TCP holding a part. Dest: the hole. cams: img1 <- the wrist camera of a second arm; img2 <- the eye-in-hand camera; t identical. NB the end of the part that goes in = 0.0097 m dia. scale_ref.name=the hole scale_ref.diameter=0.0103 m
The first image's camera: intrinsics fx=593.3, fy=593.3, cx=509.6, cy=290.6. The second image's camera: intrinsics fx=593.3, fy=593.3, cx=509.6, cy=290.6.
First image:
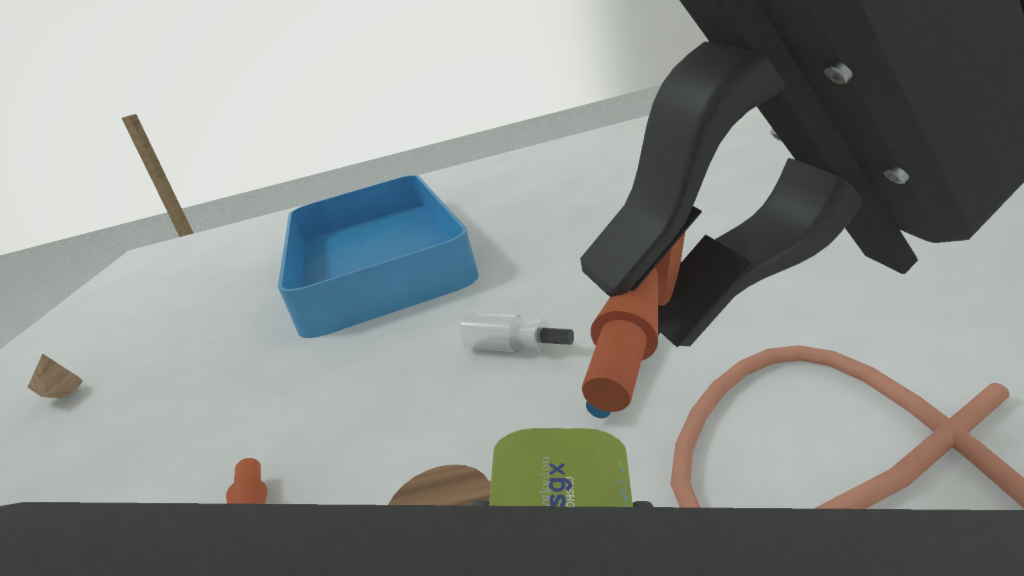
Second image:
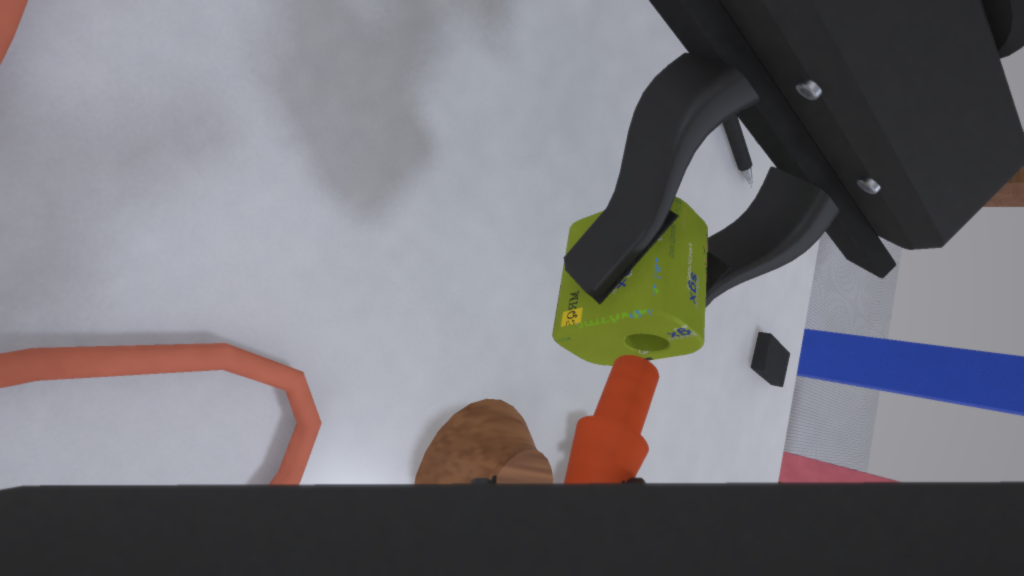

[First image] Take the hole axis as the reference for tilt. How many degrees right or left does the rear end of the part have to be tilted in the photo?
17° left.
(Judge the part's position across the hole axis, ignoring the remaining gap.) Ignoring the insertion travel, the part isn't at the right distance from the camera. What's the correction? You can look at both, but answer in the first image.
Move it farther from the camera.
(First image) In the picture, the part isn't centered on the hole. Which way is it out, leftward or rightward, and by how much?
Rightward, 12 mm
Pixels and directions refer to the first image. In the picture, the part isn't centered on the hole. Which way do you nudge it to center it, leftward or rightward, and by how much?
Leftward, 12 mm
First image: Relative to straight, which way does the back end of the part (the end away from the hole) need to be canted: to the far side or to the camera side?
Camera side
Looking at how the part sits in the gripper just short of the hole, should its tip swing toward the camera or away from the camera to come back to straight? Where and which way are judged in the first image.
Its tip should swing 3° away from the camera.
